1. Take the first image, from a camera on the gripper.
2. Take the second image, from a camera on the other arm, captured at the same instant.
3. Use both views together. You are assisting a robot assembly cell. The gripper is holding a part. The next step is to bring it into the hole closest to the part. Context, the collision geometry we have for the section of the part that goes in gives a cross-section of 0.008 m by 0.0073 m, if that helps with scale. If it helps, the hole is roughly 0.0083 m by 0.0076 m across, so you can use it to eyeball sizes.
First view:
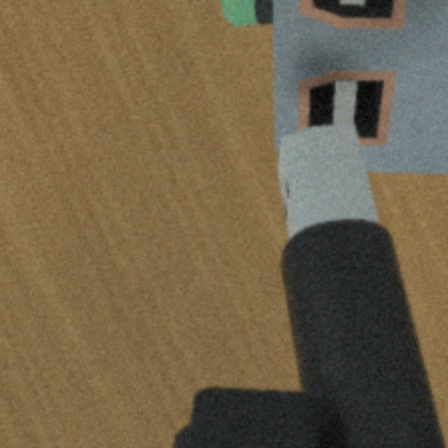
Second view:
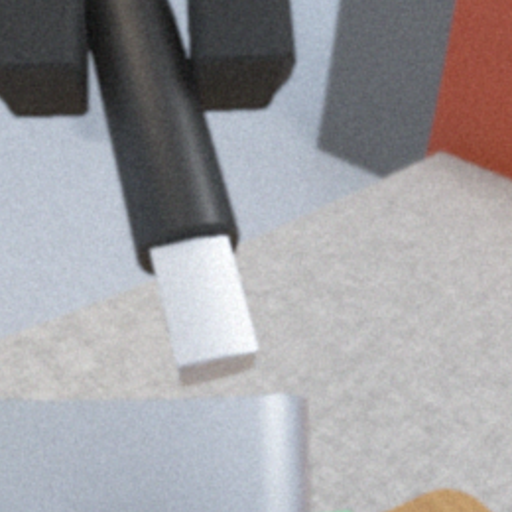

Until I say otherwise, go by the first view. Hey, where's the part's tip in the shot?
[313, 150]
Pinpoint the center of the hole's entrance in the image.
[344, 109]
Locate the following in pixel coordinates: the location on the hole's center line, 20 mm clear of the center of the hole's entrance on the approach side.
[343, 260]
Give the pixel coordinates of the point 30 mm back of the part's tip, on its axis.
[373, 433]
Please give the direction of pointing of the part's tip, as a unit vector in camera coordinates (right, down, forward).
[-0.12, -0.84, 0.53]
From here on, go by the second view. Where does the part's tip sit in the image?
[218, 369]
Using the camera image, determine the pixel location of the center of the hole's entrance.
[185, 436]
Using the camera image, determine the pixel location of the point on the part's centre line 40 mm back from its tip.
[132, 31]
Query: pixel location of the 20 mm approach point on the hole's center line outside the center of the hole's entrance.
[181, 231]
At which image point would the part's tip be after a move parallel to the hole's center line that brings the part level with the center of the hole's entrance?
[220, 435]
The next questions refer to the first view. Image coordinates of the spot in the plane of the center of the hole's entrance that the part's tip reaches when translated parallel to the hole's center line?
[315, 108]
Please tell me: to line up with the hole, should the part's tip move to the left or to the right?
right
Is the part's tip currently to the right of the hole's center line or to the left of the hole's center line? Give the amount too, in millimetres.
left, 3.1 mm
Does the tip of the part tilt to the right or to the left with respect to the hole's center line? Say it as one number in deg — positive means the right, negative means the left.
-10.9
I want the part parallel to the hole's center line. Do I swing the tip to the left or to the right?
right
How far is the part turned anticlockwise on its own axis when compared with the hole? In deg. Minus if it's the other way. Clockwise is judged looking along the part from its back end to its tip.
-2.8
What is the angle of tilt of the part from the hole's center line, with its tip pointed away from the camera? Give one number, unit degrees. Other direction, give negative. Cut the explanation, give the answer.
-5.7
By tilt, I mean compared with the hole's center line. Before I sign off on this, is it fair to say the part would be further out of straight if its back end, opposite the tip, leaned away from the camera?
Yes
